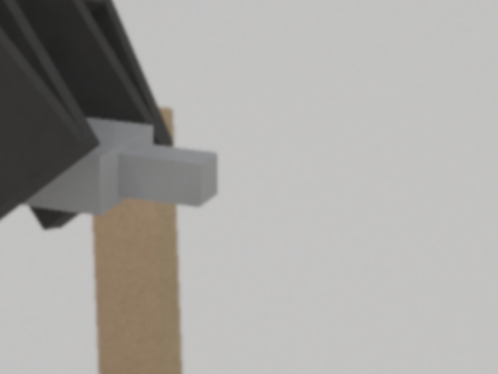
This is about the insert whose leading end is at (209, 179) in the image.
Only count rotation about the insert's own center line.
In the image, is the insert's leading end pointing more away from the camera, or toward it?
toward
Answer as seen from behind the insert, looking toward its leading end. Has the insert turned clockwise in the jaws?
yes
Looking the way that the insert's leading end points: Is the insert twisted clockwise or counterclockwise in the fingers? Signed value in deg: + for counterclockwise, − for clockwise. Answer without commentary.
-14
